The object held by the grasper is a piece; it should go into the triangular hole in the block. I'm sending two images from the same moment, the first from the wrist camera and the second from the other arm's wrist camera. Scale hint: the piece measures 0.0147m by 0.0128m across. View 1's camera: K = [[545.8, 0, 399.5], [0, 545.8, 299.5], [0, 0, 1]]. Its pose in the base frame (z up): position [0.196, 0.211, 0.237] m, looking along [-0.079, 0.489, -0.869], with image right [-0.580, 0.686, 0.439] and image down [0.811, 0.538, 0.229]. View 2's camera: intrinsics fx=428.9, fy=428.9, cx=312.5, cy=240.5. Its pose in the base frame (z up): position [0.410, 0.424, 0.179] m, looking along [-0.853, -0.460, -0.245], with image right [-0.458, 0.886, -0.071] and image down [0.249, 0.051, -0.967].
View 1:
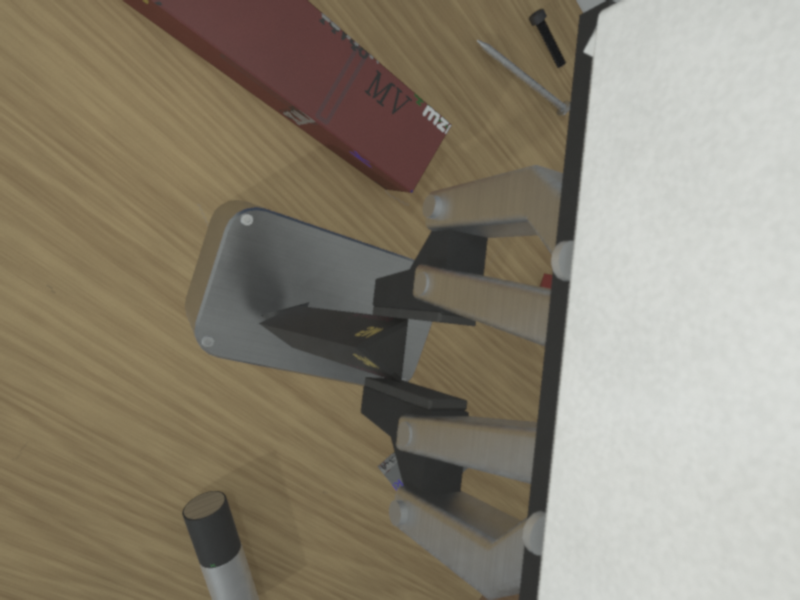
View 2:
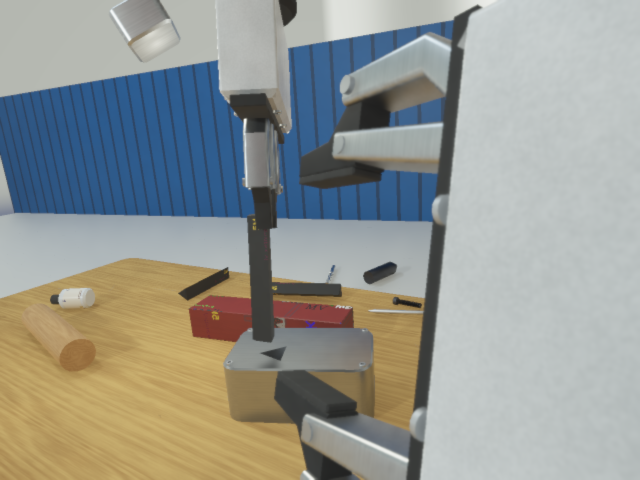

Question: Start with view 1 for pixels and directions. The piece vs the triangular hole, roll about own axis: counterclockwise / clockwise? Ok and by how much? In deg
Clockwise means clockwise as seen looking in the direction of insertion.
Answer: 8 degrees counterclockwise
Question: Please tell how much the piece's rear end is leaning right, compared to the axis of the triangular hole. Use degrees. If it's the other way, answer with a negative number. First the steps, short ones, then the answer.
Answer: Tip at (282, 325)
50 mm back along its center line: (340, 338)
If it were straight, that would be at (329, 376)
The difference has a component of 13.3 px right
At about 3.62 px/mm, that's 13.3 / 3.62 = 3.7 mm
Its rear end leans asin(3.7 / 50) = 4° that way, so its tip points left
Answer: 4
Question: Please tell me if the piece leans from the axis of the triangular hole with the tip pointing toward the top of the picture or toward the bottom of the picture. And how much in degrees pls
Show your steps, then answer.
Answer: Tip at (282, 325)
50 mm back along its center line: (340, 338)
If it were straight, that would be at (329, 376)
The difference has a component of 34.0 px toward the top of the picture
At about 3.54 px/mm, that's 34.0 / 3.54 = 9.6 mm
Its rear end leans asin(9.6 / 50) = 11° that way, so its tip points toward the bottom of the picture
Answer: 11 degrees down
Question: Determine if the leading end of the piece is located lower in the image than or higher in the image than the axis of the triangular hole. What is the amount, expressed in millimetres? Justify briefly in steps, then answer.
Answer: Tip at (282, 325), triangular hole at (288, 321)
Gap along the axis ≈ 8.8 mm
Pushed straight in, it lands at (275, 318)
Its miss has a component of 4.6 px toward the top of the picture
Scale that way ≈ 2.65 px/mm
Offset = 4.6 / 2.65 = 1.7 mm
Answer: 1.7 mm higher
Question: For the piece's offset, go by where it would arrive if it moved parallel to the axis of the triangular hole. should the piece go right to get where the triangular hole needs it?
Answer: yes
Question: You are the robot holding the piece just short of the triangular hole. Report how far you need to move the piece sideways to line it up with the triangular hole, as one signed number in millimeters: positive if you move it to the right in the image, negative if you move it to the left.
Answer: +4.5 mm
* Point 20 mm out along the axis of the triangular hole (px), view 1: (304, 337)
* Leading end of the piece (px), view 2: (266, 340)
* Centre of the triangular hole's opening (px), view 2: (275, 353)
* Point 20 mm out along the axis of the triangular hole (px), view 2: (272, 323)
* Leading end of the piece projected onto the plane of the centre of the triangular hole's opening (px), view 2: (267, 353)
